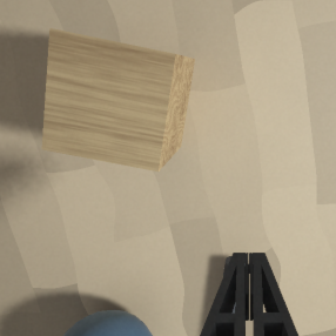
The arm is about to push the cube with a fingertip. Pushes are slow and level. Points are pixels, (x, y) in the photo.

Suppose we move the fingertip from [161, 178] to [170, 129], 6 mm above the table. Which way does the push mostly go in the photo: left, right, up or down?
up

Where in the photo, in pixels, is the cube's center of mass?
[127, 98]

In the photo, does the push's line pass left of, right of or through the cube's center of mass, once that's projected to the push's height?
Right of it

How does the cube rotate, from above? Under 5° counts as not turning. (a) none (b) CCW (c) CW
b
